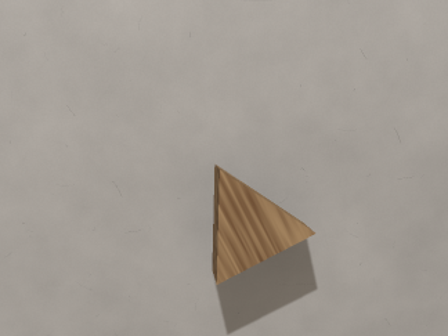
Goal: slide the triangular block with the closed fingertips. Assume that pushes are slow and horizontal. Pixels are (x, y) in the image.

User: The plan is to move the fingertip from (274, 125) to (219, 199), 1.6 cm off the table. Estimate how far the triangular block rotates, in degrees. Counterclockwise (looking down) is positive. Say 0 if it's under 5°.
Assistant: 31
